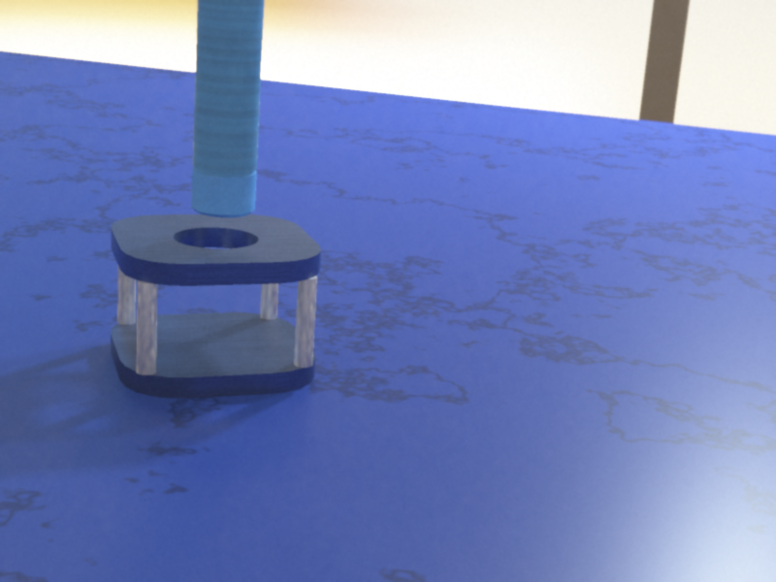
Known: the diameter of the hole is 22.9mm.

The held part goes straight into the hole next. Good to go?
Yes. It's lined up and straight, so slide it straight in.

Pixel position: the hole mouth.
[216, 237]

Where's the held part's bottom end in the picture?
[223, 210]

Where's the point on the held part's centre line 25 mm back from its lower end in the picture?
[226, 117]

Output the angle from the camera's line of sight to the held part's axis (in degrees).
76

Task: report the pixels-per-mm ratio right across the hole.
3.8

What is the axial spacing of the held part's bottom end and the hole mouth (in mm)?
8

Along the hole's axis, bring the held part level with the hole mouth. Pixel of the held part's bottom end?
[222, 238]

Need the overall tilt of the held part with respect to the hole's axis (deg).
1
